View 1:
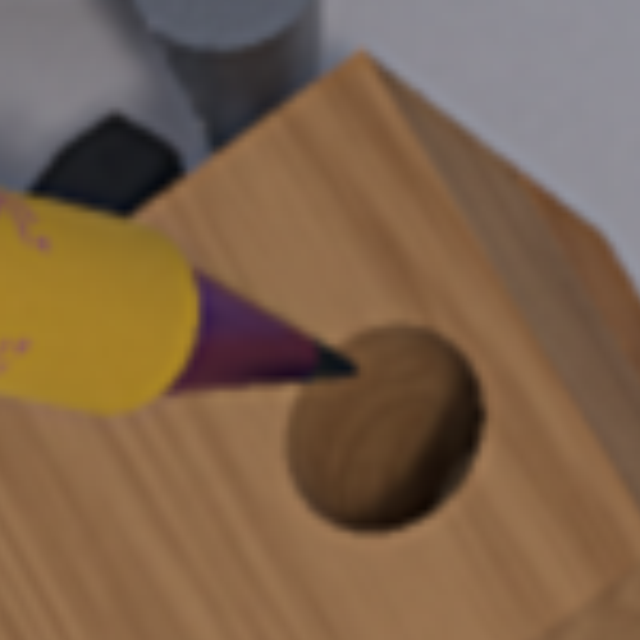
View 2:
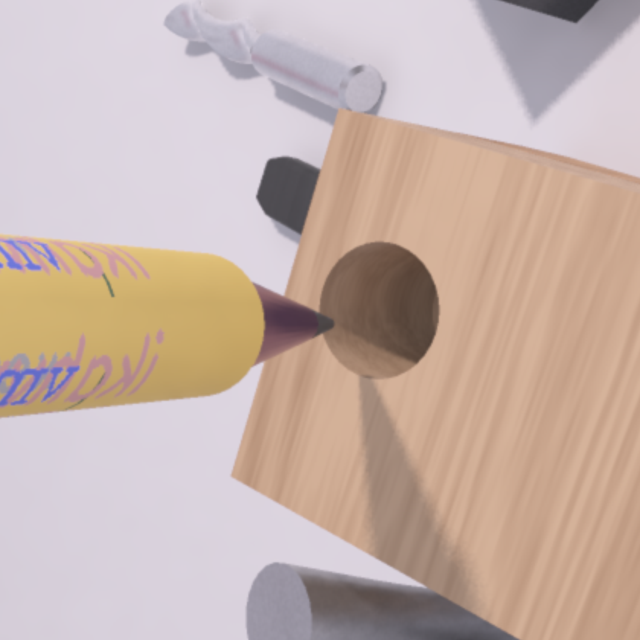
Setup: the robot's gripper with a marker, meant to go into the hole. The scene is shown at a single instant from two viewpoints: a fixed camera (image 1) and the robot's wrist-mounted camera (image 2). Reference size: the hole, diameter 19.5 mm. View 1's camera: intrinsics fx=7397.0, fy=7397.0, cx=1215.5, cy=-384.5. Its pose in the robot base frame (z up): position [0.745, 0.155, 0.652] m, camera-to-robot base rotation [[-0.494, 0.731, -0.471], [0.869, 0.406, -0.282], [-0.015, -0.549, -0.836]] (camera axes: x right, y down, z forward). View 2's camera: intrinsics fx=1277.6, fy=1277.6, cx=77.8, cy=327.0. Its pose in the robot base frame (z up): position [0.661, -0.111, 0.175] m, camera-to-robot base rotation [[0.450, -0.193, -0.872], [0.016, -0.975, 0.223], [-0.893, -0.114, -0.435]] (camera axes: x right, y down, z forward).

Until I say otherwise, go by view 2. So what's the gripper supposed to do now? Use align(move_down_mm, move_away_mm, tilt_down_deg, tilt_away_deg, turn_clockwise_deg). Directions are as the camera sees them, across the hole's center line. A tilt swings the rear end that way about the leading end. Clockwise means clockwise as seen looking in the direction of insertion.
align(-1.9, -2.6, 0, 11, 0)
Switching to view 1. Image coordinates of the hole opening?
[385, 428]
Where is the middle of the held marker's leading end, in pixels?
[349, 369]
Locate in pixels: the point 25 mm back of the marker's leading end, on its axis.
[197, 335]
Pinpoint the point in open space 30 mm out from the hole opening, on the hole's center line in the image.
[242, 334]
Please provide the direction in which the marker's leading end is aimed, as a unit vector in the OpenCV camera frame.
[0.42, 0.21, 0.88]
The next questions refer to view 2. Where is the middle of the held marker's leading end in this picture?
[328, 323]
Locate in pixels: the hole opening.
[377, 310]
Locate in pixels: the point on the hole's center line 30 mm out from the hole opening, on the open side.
[247, 309]
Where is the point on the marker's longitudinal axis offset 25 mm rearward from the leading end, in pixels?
[248, 324]
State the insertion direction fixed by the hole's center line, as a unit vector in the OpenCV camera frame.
[0.71, 0.00, 0.71]
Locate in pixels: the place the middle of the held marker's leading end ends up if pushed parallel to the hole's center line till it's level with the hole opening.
[361, 323]
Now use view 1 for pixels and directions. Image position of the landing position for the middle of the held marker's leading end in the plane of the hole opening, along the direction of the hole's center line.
[387, 394]
